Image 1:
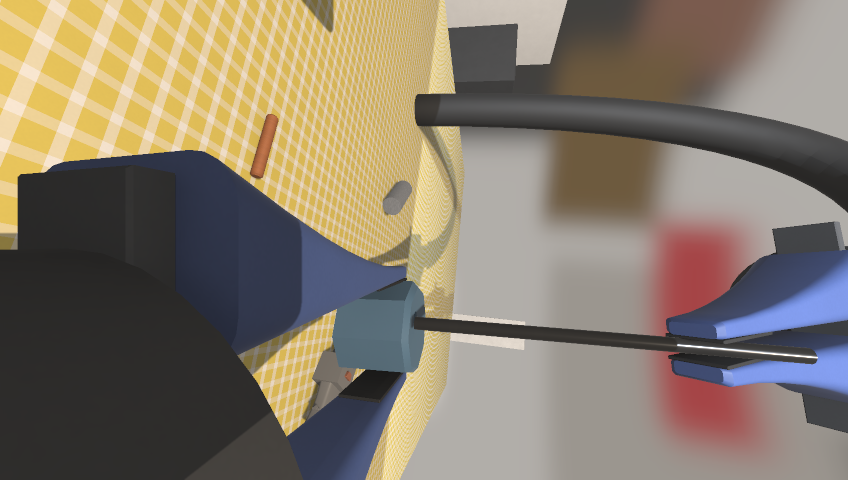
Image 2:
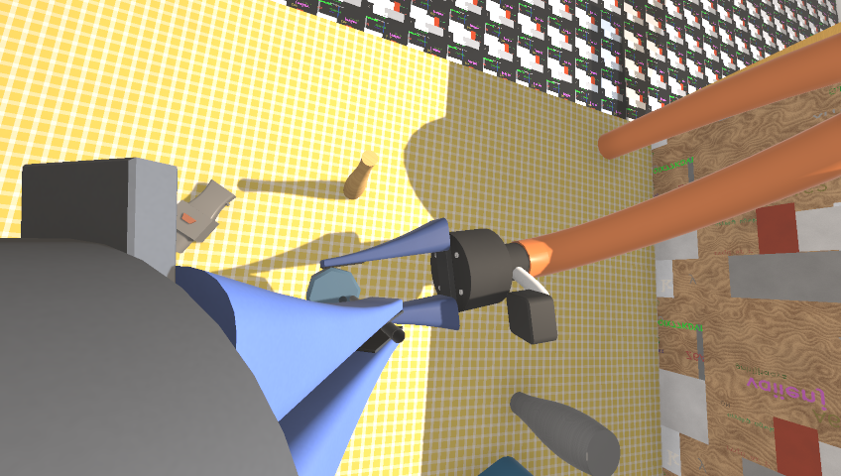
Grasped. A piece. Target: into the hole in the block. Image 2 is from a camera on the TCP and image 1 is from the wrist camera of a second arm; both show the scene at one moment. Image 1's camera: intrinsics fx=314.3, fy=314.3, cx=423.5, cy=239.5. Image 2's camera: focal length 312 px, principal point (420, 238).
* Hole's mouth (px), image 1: (415, 318)
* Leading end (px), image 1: (415, 323)
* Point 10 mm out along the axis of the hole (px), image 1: (437, 319)
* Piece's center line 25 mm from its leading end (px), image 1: (475, 328)
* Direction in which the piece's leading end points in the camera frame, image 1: [-0.98, -0.03, 0.18]
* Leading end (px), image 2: (352, 298)
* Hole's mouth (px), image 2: (342, 300)
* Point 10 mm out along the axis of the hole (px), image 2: (344, 301)
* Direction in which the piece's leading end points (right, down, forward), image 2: [-0.33, 0.08, 0.94]
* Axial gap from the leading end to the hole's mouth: 1.7 mm
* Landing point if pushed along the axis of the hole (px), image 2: (352, 298)
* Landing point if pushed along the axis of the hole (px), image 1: (411, 322)
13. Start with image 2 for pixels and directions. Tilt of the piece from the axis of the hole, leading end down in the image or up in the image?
Down
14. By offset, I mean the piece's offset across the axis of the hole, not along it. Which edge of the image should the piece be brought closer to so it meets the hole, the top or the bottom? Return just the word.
bottom
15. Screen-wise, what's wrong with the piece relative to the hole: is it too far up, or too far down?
It's too far up on the screen.
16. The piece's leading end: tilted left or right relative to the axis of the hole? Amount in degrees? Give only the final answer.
0.8° right
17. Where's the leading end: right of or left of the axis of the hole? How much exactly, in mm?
7.4 mm right
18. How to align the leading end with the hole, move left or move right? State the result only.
Left
